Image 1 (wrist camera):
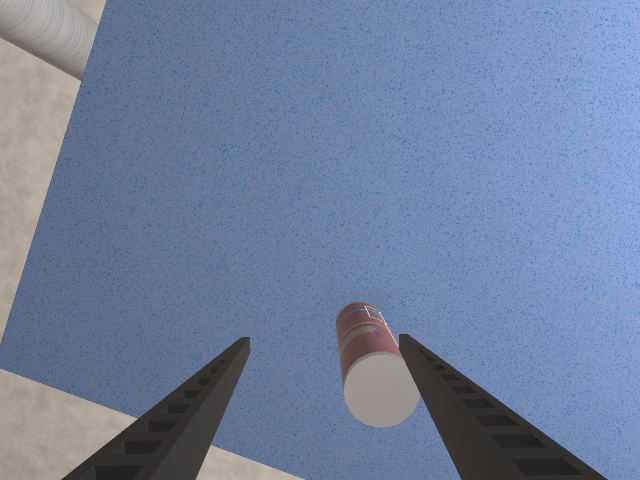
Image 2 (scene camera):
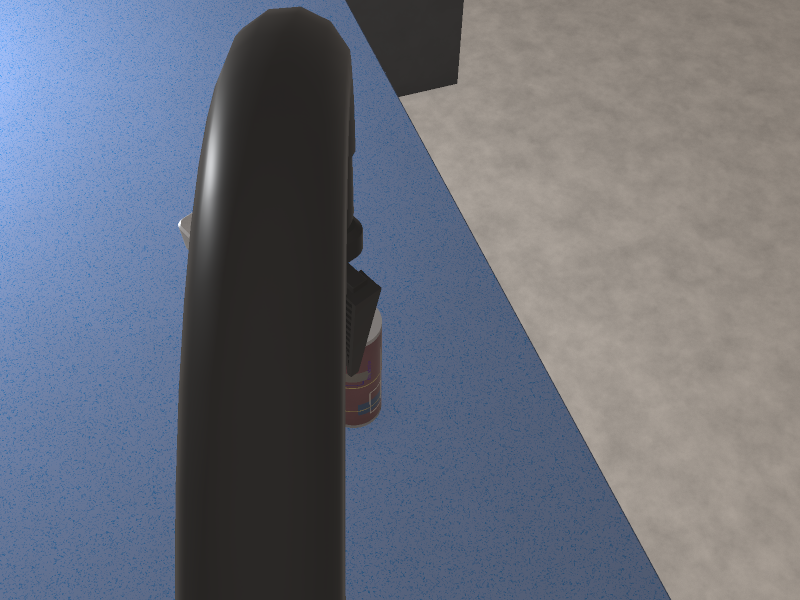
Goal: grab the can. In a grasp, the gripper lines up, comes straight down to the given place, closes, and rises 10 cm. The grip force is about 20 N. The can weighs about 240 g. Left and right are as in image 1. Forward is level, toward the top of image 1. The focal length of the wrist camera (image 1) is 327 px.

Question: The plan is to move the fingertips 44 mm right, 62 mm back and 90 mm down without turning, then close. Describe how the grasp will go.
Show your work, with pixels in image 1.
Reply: Open fingertips: [333, 375] and [426, 373]
Their height above the table: 111 mm
Way in: clear.
The fingers overlap it by 23 mm from their tips.
Width at the pads: 52 mm
Once gripped, the pads press on it head-on.
Weight: about 240 g
Center of mass: [368, 350], 2 mm horizontally from the middle of where it's gripped
The pads can hold that.
Answer: It's held firmly, and lifts cleanly.
